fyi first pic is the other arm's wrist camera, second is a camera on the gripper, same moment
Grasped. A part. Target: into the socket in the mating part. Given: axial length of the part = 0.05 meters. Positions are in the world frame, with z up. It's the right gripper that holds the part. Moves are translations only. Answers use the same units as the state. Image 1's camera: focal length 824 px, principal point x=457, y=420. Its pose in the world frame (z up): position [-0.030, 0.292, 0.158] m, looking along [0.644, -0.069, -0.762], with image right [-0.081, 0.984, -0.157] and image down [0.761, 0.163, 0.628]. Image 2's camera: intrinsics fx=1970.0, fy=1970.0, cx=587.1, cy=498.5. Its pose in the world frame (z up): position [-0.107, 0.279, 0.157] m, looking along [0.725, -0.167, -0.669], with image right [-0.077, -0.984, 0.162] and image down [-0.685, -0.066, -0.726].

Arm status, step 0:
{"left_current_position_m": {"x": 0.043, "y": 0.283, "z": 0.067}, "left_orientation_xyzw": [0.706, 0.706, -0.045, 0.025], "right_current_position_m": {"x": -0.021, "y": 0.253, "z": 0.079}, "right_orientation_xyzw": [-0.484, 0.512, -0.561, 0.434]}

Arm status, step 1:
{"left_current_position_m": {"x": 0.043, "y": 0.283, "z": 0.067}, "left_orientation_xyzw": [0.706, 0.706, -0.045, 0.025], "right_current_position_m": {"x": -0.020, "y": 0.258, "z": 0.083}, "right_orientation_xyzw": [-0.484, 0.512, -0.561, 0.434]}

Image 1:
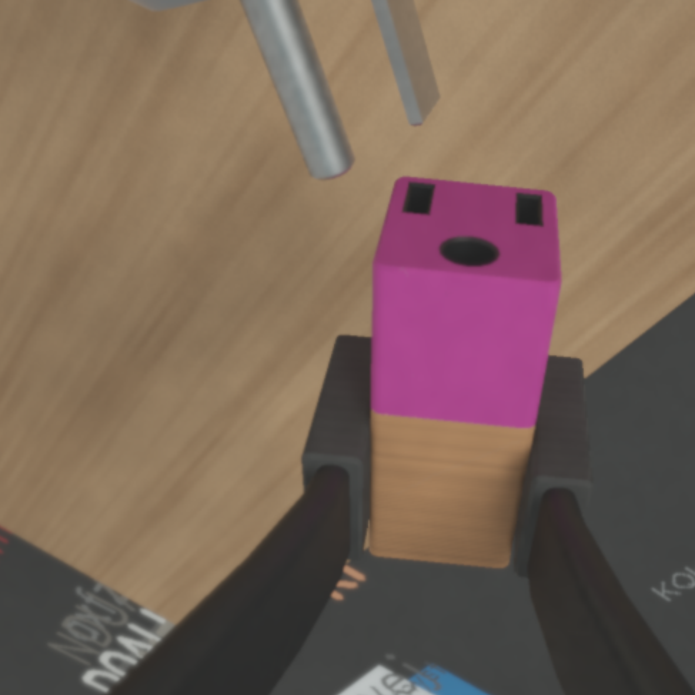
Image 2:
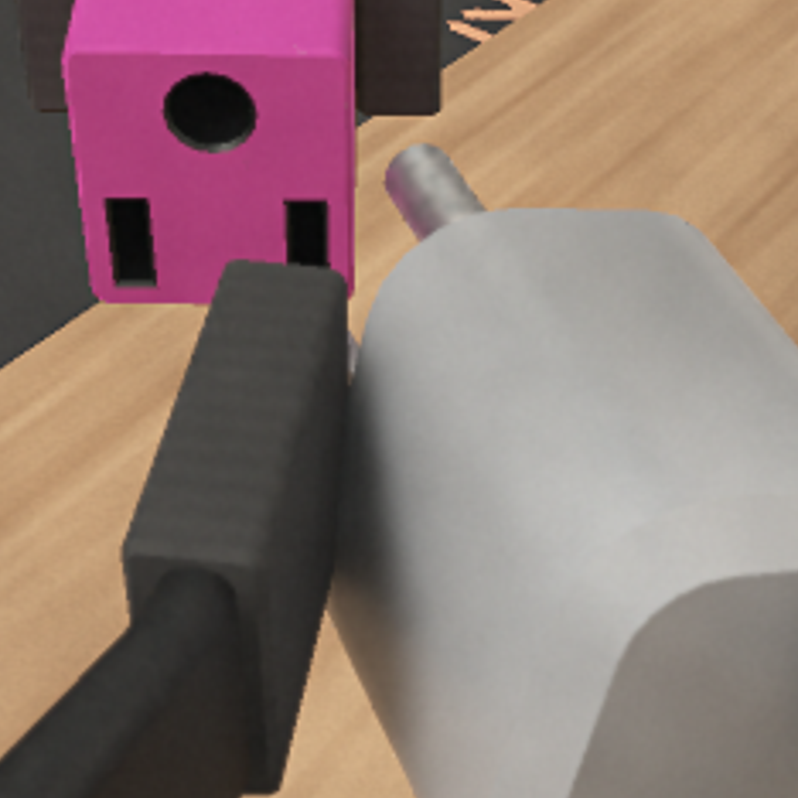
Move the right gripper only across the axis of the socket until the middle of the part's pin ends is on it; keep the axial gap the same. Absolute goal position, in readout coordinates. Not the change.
{"x": -0.020, "y": 0.271, "z": 0.081}

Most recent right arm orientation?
[-0.484, 0.512, -0.561, 0.434]
